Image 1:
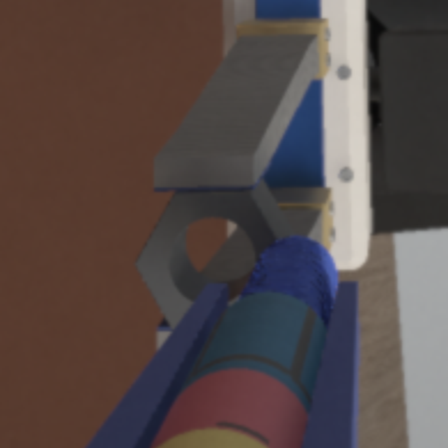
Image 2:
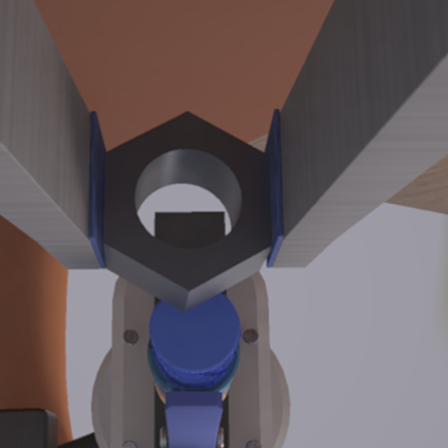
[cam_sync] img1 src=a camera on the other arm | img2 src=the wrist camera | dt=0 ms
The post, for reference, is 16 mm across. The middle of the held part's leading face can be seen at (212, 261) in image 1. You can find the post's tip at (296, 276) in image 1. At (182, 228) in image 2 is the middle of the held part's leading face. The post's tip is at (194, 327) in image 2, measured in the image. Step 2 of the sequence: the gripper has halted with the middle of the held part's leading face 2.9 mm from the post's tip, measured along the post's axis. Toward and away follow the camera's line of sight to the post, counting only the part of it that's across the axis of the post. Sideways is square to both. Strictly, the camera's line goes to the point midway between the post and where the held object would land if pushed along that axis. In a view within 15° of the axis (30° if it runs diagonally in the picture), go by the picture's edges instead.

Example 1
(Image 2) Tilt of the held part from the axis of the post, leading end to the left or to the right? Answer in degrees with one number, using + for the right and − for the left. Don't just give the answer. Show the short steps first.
Leading end at (182, 228)
10 mm back along its center line: (186, 206)
If it were straight, that would be at (182, 209)
The difference has a component of 4.3 px to the right
At about 6.36 px/mm, that's 4.3 / 6.36 = 0.7 mm
Its back end leans asin(0.7 / 10) = 4° that way, so its leading end points to the left
So: -4

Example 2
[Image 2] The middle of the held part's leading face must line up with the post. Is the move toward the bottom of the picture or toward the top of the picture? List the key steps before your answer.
Leading end at (182, 228), post at (194, 327)
Gap along the axis ≈ 2.9 mm
Pushed straight on, it lands at (183, 233)
Its miss has a component of 93.5 px toward the top of the picture
Scale that way ≈ 5.68 px/mm
Offset = 93.5 / 5.68 = 16.5 mm
So: Down

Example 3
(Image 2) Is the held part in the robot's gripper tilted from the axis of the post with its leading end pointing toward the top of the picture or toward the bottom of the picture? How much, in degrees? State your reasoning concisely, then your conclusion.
Leading end at (182, 228)
10 mm back along its center line: (186, 206)
If it were straight, that would be at (182, 209)
The difference has a component of 2.7 px toward the top of the picture
At about 6.05 px/mm, that's 2.7 / 6.05 = 0.4 mm
Its back end leans asin(0.4 / 10) = 2° that way, so its leading end points toward the bottom of the picture
So: Down, 2°

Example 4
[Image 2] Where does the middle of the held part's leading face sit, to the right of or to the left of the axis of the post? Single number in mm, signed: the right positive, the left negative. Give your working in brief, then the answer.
Leading end at (182, 228), post at (194, 327)
Gap along the axis ≈ 2.9 mm
Pushed straight on, it lands at (183, 233)
Its miss has a component of 11.6 px to the left
Scale that way ≈ 5.86 px/mm
Offset = 11.6 / 5.86 = 2.0 mm
So: -2.0
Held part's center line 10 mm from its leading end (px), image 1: (222, 245)
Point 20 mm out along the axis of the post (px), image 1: (310, 237)
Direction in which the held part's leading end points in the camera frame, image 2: [-0.06, 0.25, 0.97]
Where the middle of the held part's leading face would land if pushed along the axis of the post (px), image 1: (208, 267)
